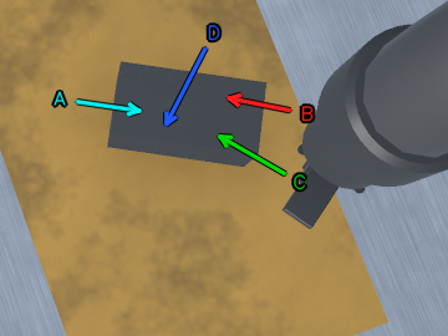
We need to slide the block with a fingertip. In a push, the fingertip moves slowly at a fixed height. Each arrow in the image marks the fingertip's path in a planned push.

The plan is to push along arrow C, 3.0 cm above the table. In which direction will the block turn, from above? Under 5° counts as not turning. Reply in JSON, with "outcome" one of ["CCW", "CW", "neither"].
{"outcome": "neither"}
